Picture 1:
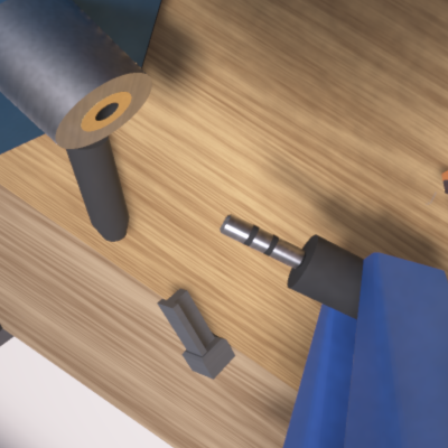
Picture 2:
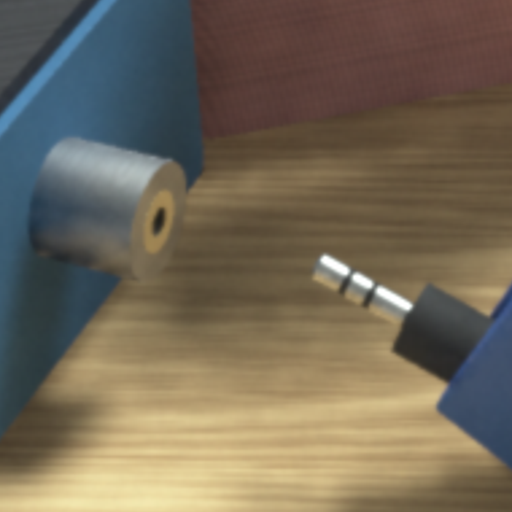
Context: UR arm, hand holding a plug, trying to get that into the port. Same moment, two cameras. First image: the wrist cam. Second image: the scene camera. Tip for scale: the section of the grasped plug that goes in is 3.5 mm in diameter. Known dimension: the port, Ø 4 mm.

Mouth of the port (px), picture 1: (106, 111)
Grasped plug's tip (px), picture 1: (223, 221)
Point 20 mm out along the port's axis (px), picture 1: (207, 208)
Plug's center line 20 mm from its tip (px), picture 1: (333, 276)
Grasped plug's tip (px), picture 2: (316, 264)
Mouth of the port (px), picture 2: (158, 221)
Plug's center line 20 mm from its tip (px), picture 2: (450, 340)
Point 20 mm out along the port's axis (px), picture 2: (295, 255)
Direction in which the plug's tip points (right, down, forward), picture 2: [-0.87, -0.46, 0.15]
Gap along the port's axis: 23 mm
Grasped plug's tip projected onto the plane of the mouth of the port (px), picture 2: (157, 225)
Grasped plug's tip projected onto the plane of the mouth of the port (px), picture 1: (108, 111)

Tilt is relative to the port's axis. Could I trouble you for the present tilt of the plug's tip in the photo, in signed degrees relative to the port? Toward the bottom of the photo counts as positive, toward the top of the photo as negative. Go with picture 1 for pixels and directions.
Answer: +18°

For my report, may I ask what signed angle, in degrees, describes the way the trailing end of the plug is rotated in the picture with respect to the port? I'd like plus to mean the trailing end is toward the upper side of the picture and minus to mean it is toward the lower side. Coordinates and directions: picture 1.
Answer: +18°

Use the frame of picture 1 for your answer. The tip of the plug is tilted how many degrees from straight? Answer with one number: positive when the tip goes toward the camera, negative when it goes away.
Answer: +11°

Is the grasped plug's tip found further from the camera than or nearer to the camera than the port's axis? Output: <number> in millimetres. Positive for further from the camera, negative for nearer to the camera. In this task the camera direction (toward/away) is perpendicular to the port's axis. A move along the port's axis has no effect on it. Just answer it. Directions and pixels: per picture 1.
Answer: 0
